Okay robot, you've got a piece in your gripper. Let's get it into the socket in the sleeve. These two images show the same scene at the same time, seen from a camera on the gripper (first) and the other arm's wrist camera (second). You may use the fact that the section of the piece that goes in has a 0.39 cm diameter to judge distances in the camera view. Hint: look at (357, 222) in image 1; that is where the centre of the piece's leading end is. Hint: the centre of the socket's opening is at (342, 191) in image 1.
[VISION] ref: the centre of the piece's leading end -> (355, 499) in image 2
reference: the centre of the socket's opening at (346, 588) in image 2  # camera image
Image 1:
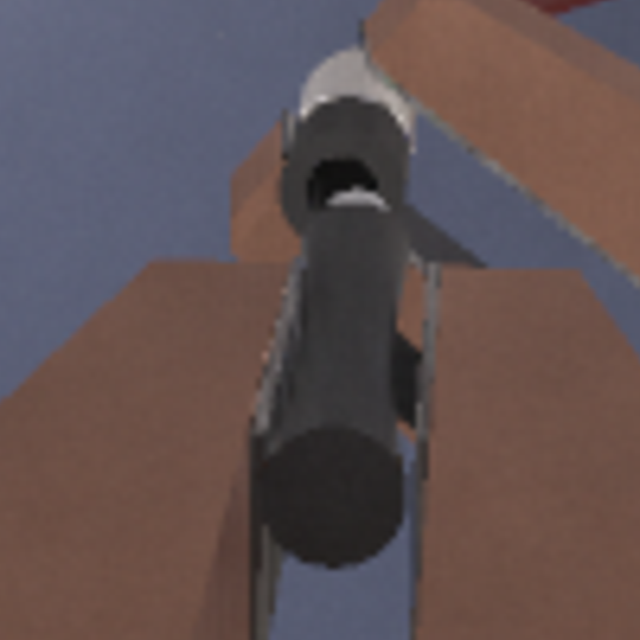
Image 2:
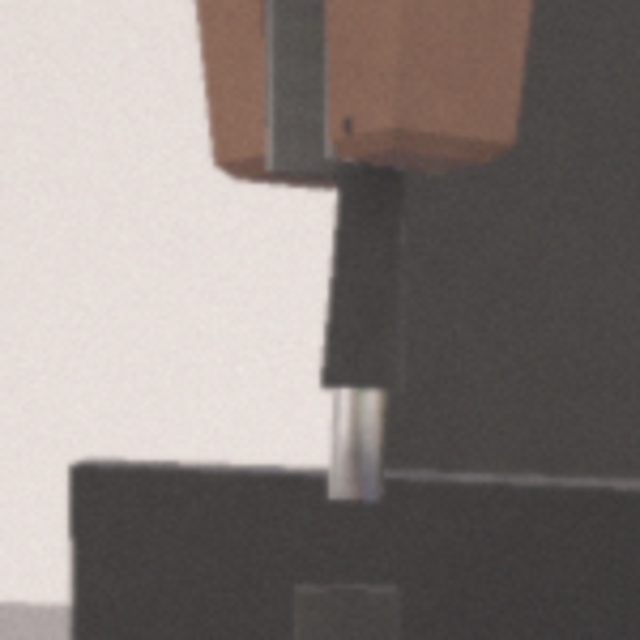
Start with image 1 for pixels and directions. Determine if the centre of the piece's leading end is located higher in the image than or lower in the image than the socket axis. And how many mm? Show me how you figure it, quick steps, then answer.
Tip at (357, 222), socket at (342, 191)
Gap along the axis ≈ 6.4 mm
Pushed straight in, it lands at (362, 193)
Its miss has a component of 2.6 px down in the image
Scale that way ≈ 16.41 px/mm
Offset = 2.6 / 16.41 = 0.2 mm
Final answer: lower, 0.2 mm
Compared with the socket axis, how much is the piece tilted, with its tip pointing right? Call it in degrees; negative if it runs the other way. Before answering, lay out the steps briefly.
Tip at (357, 222)
50 mm back along its center line: (333, 493)
If it were straight, that would be at (301, 549)
The difference has a component of 32.1 px right
At about 24.81 px/mm, that's 32.1 / 24.81 = 1.3 mm
Its back end leans asin(1.3 / 50) = 1° that way, so its tip points left
Final answer: -1
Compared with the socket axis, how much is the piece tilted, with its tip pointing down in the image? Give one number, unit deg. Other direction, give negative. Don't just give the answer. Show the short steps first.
Tip at (357, 222)
50 mm back along its center line: (333, 493)
If it were straight, that would be at (301, 549)
The difference has a component of 55.0 px up in the image
At about 23.42 px/mm, that's 55.0 / 23.42 = 2.3 mm
Its back end leans asin(2.3 / 50) = 3° that way, so its tip points down in the image
Final answer: 3
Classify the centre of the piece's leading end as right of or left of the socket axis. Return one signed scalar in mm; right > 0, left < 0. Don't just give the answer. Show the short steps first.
Tip at (357, 222), socket at (342, 191)
Gap along the axis ≈ 6.4 mm
Pushed straight in, it lands at (362, 193)
Its miss has a component of 20.0 px right
Scale that way ≈ 16.96 px/mm
Offset = 20.0 / 16.96 = 1.2 mm
Final answer: 1.2
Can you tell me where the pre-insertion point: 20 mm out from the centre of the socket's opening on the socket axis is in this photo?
(323, 288)
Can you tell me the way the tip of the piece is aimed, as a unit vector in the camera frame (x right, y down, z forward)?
[-0.03, -0.17, 0.98]
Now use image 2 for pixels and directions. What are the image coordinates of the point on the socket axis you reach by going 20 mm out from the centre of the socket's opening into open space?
(346, 307)
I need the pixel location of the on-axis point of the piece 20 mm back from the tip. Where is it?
(369, 216)
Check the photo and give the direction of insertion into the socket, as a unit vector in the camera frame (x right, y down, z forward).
[0.00, 1.00, 0.07]
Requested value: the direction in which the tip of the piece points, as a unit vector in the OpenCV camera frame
[-0.05, 1.00, 0.06]
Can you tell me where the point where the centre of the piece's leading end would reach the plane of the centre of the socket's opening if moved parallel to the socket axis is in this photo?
(355, 589)
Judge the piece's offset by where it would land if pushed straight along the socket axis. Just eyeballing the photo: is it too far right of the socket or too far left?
It's too far right.
